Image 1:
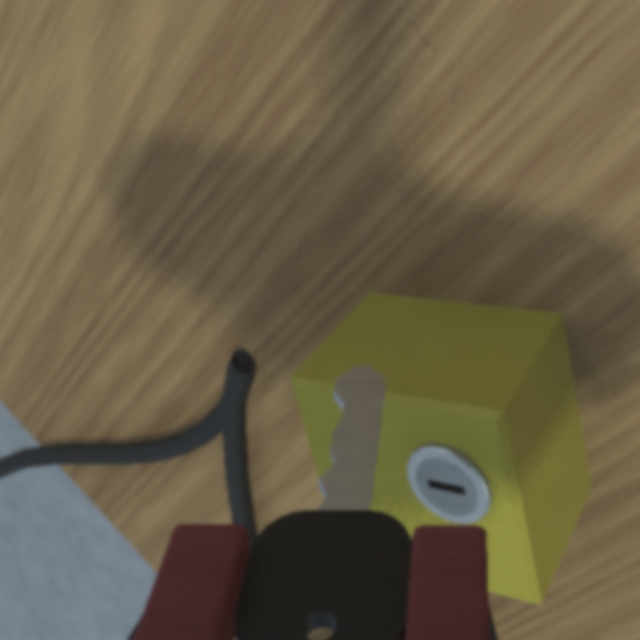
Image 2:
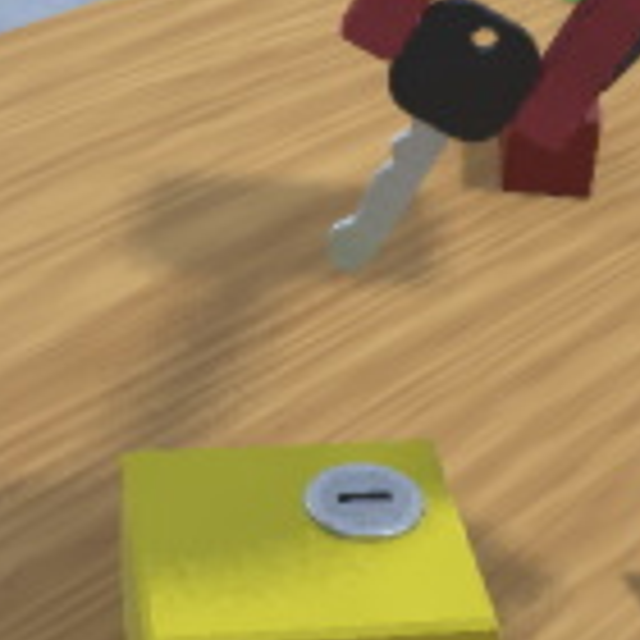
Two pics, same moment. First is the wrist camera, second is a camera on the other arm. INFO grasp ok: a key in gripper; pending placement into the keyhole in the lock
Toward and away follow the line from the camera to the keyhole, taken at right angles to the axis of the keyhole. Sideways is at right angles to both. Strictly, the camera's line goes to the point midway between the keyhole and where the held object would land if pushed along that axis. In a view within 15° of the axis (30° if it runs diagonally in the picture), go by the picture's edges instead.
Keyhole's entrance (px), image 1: (446, 487)
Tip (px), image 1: (362, 370)
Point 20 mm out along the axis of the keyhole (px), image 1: (398, 565)
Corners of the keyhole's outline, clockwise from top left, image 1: (427, 479), (464, 486), (466, 495), (429, 487)
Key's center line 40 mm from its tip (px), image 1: (329, 575)
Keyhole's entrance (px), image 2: (365, 497)
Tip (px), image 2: (338, 264)
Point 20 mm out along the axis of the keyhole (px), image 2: (374, 390)
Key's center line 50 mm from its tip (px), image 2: (490, 28)
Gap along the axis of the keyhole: 18.2 mm
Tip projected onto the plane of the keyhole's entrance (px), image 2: (331, 354)
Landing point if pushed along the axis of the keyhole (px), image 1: (412, 311)
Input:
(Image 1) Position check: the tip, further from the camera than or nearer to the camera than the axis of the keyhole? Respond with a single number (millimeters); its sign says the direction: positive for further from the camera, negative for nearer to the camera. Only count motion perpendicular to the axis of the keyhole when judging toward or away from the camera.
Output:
-33.6
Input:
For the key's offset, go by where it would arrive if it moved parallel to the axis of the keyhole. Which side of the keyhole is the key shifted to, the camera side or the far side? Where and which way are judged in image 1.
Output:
The camera side, 33.6 mm.
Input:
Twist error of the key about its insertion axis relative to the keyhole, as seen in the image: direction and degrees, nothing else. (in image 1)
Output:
clockwise 12°
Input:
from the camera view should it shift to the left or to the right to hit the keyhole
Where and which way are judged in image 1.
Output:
to the right
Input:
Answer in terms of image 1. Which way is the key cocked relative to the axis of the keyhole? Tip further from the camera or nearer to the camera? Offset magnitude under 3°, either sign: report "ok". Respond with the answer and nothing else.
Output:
Further
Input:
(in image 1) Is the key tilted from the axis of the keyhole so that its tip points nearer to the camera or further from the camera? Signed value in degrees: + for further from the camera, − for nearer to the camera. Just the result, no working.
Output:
13
